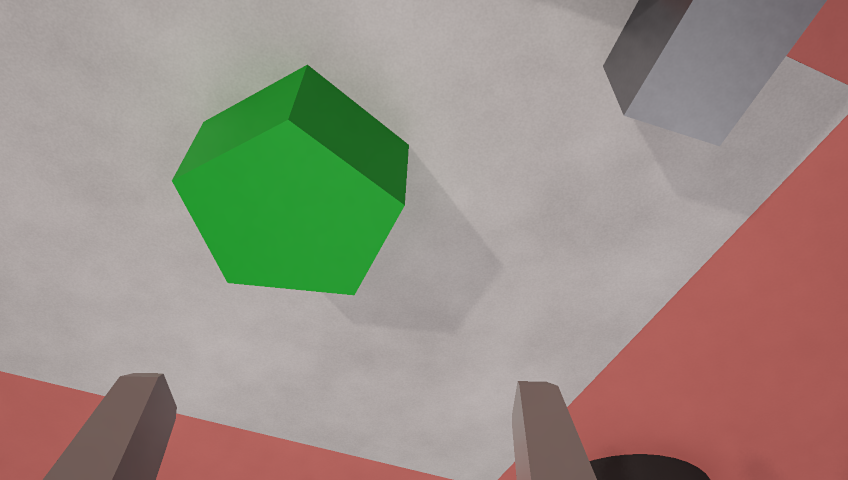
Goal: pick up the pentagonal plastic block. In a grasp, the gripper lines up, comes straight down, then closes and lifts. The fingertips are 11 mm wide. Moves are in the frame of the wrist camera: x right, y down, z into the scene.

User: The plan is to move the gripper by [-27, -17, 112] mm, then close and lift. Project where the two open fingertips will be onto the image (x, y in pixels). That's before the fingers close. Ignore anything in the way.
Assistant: [221, 257] and [384, 261]

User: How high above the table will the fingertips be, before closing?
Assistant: 16 mm

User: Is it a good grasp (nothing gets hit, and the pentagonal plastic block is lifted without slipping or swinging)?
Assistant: Yes.
